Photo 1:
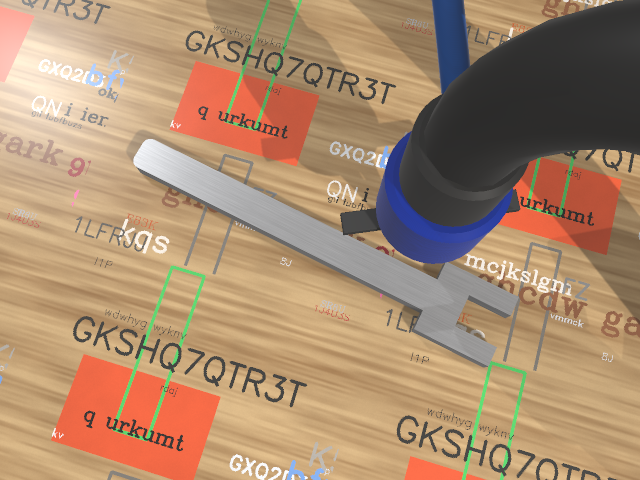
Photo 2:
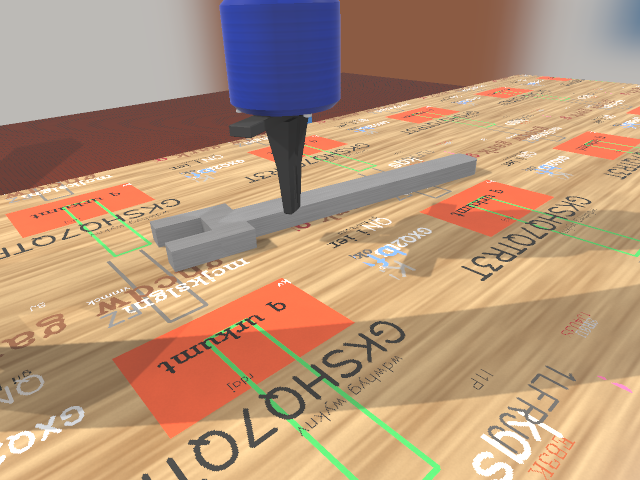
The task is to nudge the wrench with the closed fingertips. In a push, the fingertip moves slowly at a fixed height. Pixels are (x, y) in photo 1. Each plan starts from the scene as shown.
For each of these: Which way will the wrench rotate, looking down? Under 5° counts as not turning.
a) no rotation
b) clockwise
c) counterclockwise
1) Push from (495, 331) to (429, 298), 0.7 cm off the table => a
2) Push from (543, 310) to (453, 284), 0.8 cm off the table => a
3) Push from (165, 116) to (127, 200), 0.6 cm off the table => c
